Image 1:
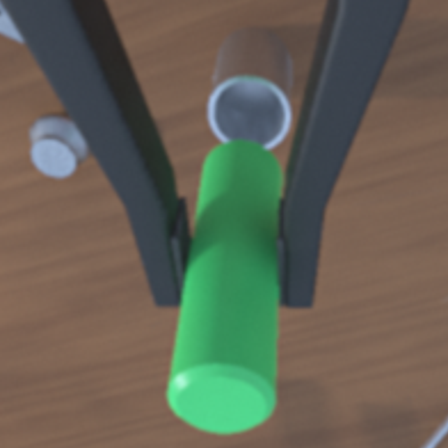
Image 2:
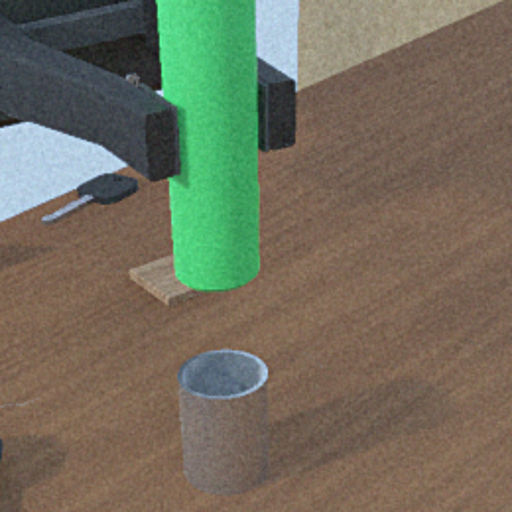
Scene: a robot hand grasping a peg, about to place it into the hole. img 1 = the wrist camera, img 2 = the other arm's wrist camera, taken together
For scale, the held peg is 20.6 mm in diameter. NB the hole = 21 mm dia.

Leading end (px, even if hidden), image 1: [243, 171]
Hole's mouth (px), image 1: [249, 115]
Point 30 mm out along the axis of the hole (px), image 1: [243, 174]
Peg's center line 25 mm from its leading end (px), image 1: [237, 230]
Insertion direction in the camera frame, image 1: [-0.01, -0.76, 0.65]
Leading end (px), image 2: [217, 275]
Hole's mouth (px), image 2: [222, 373]
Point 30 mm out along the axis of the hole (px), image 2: [217, 270]
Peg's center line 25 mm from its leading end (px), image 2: [213, 179]
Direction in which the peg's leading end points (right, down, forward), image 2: [0.11, 0.80, 0.59]
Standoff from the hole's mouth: 29 mm
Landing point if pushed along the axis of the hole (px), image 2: [221, 373]
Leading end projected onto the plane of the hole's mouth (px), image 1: [248, 115]
